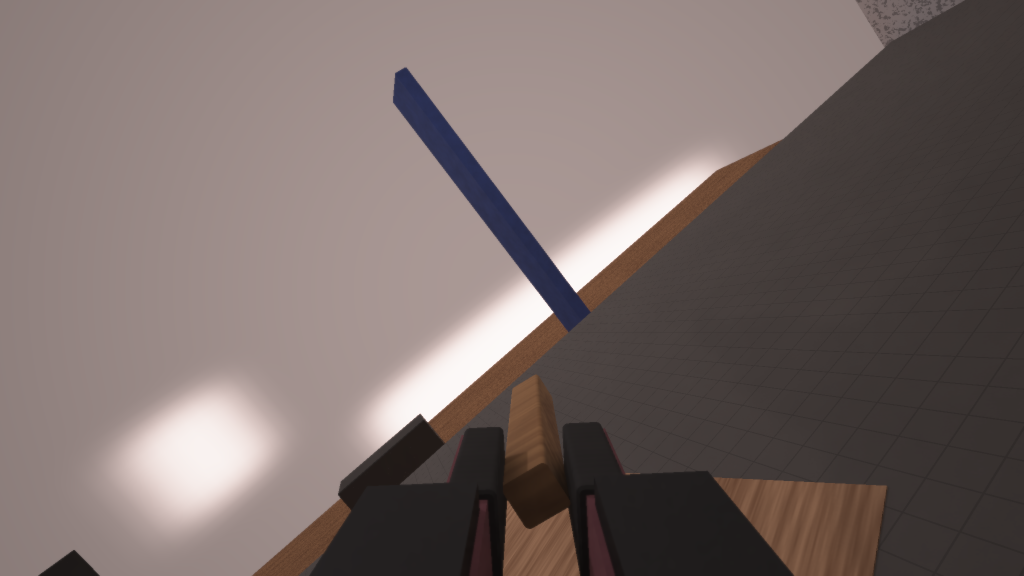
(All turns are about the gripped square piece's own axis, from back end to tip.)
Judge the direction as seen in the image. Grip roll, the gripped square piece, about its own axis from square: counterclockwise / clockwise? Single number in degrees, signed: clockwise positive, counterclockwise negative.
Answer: -29

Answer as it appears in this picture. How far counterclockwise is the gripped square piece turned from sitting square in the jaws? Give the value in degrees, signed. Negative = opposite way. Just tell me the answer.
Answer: +29

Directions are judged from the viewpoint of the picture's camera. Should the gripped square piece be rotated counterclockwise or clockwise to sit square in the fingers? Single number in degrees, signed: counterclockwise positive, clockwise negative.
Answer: -29
